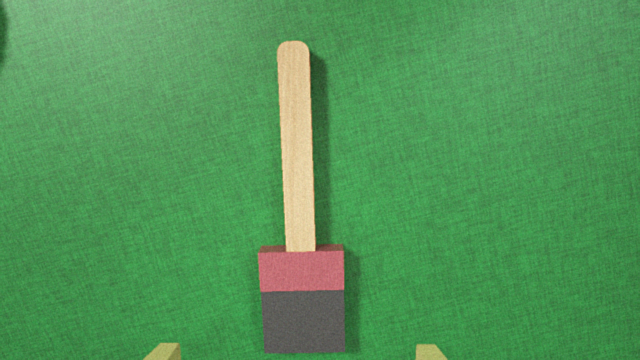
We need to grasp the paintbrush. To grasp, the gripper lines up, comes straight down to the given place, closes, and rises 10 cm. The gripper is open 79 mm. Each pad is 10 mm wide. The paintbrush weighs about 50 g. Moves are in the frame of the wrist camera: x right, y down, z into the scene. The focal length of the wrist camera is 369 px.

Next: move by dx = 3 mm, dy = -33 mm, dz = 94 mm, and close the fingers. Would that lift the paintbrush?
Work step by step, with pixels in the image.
Open fingertips: [245, 224] and [379, 224]
Their height above the table: 23 mm
Way in: clear.
Between the pads: nothing. They close 11 mm short of it.
Answer: No

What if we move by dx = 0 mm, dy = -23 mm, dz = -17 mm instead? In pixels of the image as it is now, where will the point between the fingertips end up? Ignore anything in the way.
[294, 305]

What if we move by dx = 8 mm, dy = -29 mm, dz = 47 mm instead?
[320, 244]
